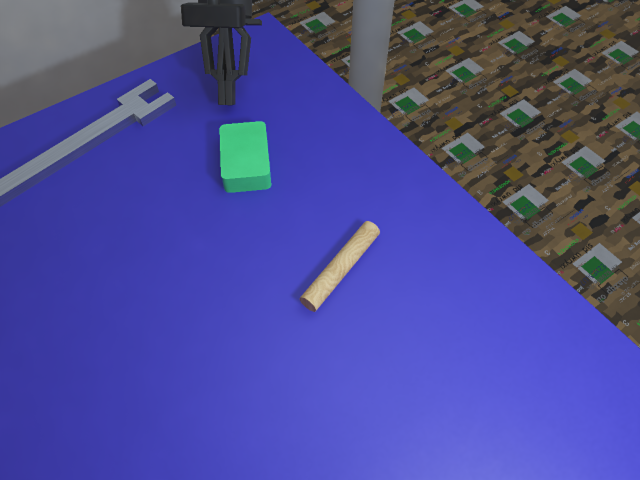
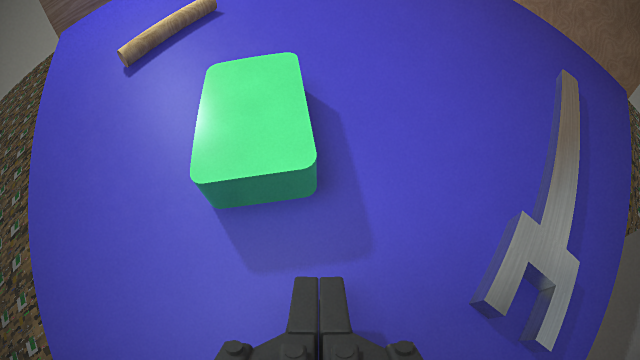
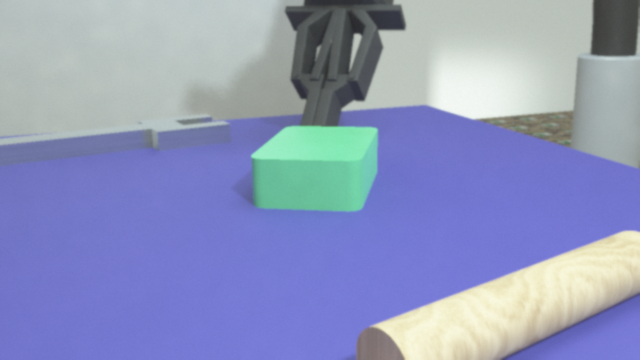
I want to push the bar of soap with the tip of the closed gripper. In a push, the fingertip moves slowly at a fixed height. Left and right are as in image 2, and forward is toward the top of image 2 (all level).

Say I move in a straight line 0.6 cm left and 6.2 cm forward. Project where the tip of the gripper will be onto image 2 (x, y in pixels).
(306, 169)

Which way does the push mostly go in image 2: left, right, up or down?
up

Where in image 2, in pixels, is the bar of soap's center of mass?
(254, 120)

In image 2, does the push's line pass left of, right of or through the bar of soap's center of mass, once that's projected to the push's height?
Right of it

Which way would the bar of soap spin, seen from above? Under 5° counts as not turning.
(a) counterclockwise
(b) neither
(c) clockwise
a

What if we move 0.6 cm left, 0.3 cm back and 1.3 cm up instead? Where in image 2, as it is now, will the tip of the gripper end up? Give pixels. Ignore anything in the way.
(302, 308)

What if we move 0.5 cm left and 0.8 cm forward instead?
(307, 283)

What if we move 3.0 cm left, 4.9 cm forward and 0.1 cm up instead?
(254, 192)

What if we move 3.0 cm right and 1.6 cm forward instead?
(390, 264)
